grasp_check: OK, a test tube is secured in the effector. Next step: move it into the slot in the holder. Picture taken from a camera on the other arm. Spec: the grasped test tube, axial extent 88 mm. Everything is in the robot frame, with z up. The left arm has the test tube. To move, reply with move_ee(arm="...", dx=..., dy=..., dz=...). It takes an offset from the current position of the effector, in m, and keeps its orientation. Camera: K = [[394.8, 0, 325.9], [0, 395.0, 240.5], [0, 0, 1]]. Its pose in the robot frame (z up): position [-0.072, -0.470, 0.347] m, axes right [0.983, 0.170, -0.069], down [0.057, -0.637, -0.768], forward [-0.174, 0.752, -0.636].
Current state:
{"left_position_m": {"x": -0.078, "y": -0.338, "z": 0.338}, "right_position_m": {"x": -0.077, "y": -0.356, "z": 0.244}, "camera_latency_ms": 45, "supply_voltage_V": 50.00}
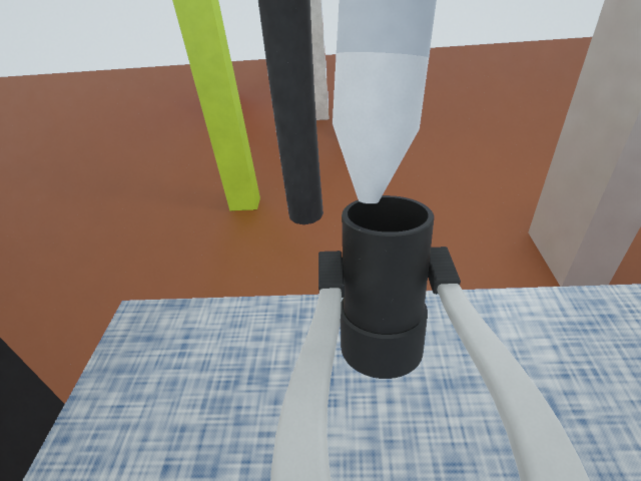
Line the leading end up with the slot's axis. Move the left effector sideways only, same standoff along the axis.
move_ee(arm="left", dx=0.006, dy=0.002, dz=0.000)
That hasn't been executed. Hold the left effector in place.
move_ee(arm="left", dx=0.000, dy=0.000, dz=0.000)
